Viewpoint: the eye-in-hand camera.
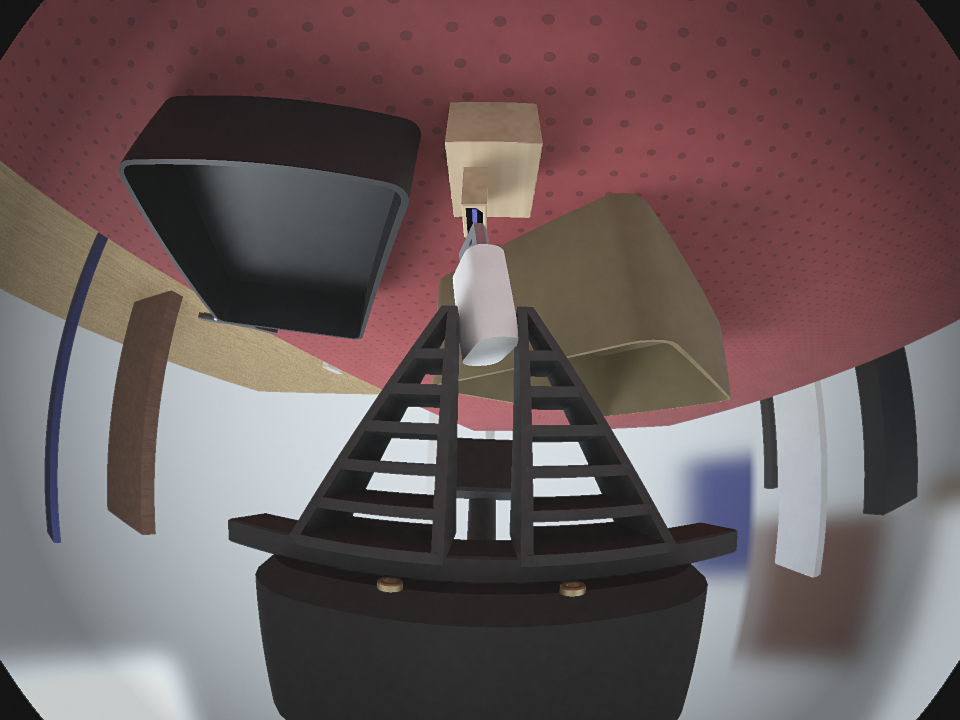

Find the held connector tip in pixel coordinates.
(473, 238)
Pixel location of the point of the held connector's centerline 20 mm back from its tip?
(482, 300)
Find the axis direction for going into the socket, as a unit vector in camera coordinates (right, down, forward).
[0.02, -0.96, 0.26]
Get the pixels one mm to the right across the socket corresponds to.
3.2
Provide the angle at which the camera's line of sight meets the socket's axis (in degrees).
52°
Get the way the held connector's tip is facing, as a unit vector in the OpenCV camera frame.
[-0.12, -0.94, 0.33]
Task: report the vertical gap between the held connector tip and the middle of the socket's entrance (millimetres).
11.1 mm
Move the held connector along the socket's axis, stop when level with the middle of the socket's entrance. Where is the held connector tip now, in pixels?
(474, 208)
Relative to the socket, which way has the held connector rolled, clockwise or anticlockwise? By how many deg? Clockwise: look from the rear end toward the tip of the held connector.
Clockwise, 20°
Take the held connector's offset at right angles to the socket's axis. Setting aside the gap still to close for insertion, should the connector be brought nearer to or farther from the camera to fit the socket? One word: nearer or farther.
farther
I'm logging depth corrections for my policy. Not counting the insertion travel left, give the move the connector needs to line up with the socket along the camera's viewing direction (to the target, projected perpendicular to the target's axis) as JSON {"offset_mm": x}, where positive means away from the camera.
{"offset_mm": 6.8}
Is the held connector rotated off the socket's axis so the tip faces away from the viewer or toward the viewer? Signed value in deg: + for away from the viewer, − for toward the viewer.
4
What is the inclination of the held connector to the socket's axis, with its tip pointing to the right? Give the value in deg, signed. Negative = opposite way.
-8
